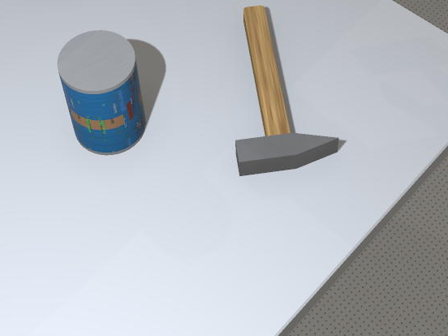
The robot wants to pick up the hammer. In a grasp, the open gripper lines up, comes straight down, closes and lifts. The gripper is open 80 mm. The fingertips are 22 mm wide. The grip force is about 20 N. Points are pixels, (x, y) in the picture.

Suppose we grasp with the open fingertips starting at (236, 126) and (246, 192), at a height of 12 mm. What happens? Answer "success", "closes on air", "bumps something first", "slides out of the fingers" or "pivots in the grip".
success
